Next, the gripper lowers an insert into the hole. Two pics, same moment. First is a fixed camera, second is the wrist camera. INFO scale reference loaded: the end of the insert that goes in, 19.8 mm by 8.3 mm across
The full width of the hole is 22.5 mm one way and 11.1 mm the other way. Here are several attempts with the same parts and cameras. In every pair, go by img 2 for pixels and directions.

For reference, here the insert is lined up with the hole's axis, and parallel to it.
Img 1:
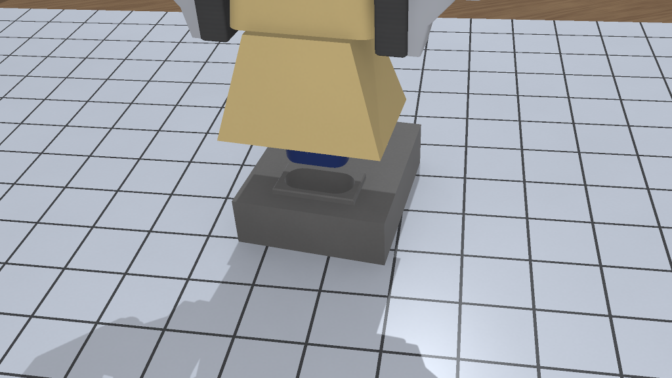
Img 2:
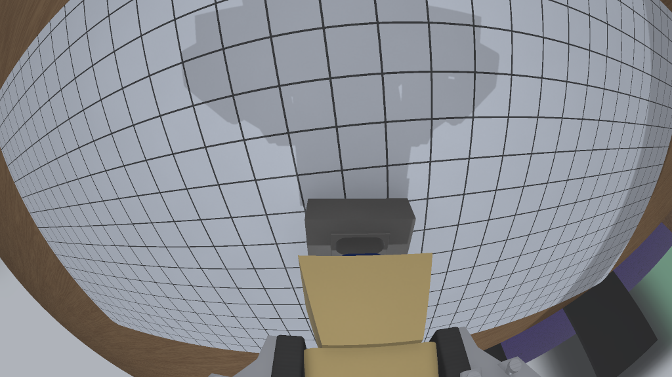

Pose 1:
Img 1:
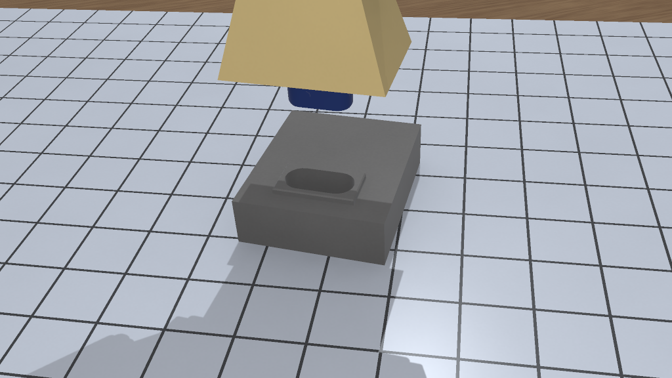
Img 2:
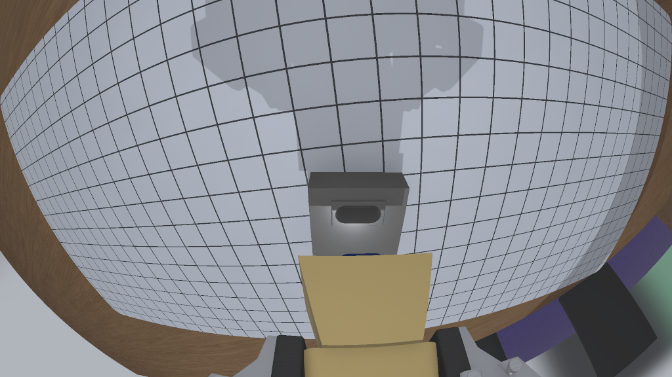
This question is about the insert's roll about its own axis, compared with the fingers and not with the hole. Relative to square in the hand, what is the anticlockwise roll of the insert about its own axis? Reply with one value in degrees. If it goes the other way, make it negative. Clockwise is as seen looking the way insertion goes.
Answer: 0.0
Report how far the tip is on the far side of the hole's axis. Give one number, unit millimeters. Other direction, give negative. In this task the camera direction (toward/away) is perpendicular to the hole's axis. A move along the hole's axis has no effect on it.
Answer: 6
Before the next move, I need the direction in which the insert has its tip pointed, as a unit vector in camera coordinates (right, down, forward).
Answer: [0.00, -0.51, 0.86]

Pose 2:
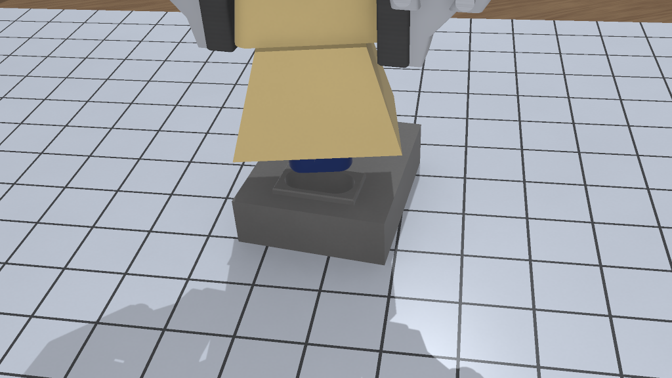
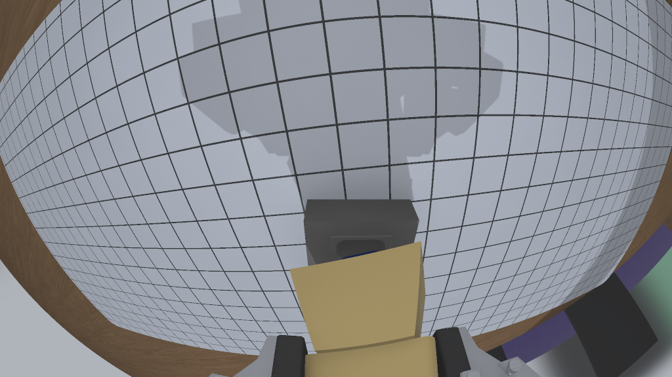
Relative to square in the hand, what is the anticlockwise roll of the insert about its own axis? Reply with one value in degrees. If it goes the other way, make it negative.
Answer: 16.6
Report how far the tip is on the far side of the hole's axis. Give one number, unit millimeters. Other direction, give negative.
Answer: 2
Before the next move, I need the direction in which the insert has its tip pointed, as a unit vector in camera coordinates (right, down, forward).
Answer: [0.00, -0.51, 0.86]
